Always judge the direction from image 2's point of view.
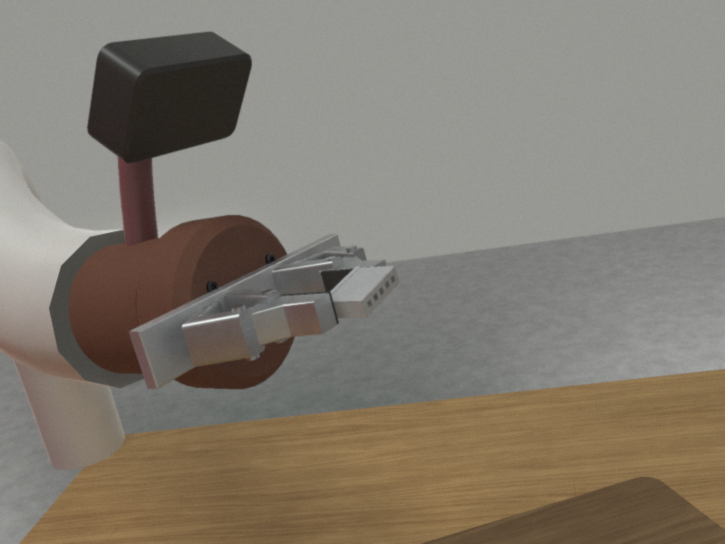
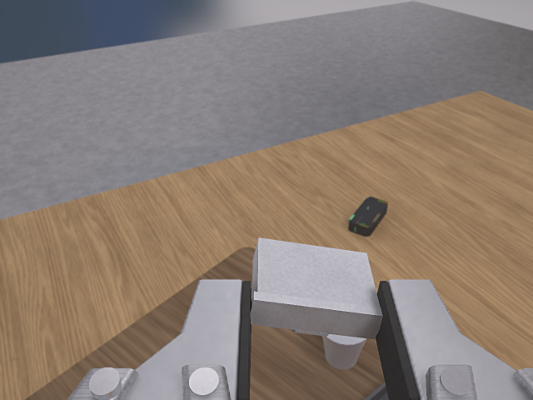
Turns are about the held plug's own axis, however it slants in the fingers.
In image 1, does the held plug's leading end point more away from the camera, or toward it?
toward

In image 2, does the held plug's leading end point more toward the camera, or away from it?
away

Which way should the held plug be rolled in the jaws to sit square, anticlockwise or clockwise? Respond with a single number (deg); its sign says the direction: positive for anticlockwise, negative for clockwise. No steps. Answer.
11

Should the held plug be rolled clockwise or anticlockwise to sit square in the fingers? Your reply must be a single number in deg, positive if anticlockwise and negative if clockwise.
11
